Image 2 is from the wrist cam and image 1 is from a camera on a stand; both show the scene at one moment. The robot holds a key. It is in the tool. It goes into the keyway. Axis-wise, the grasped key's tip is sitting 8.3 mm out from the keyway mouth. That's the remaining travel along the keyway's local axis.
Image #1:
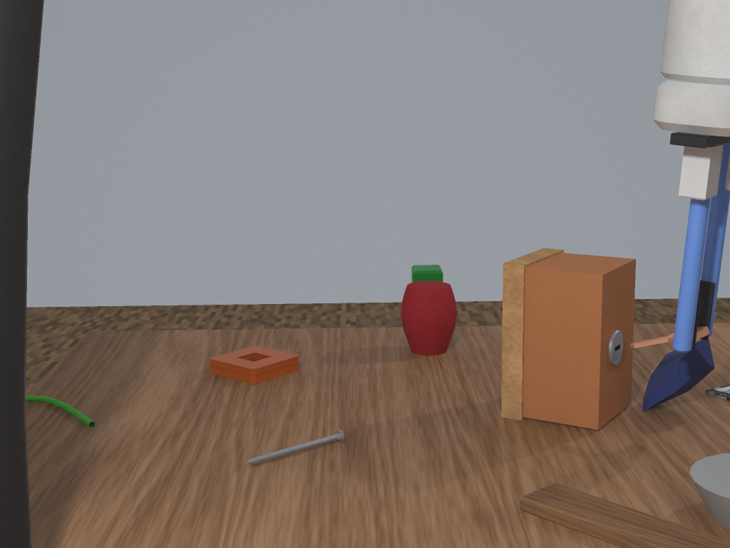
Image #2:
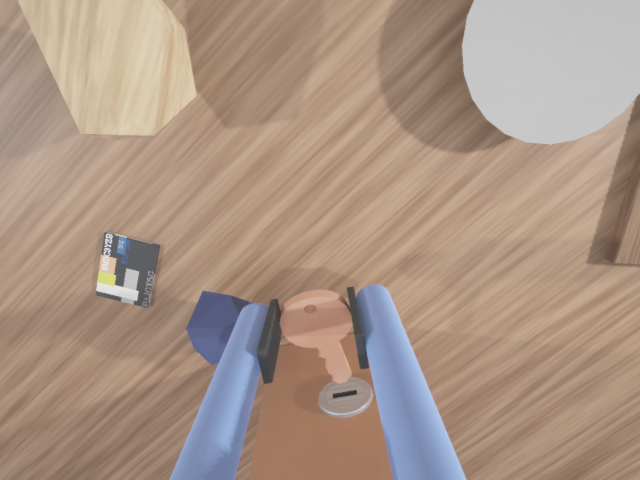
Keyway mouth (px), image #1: [617, 347]
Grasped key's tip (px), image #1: [631, 345]
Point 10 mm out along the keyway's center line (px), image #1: [633, 350]
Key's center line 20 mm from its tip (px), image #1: [664, 339]
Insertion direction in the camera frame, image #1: [-0.85, -0.09, 0.52]
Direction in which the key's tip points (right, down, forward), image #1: [-0.86, 0.21, 0.47]
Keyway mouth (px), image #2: [344, 394]
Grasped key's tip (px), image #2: [341, 380]
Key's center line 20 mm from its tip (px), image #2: [327, 347]
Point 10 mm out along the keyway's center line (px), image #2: [340, 372]
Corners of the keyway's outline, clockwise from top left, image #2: [332, 393], [356, 389], [357, 394], [332, 398]
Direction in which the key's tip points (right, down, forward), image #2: [0.28, 0.77, 0.58]
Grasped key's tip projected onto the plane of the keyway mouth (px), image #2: [345, 398]
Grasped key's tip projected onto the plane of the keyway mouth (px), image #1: [617, 344]
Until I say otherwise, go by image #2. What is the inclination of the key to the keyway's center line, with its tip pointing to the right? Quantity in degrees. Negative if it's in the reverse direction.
+7
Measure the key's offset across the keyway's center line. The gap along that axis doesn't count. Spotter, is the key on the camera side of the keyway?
Yes
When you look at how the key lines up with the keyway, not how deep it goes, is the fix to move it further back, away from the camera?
Yes
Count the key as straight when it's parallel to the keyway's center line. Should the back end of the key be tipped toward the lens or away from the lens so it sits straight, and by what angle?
Away from the lens, 16°
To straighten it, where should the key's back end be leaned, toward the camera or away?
It should be leaned away from the camera.
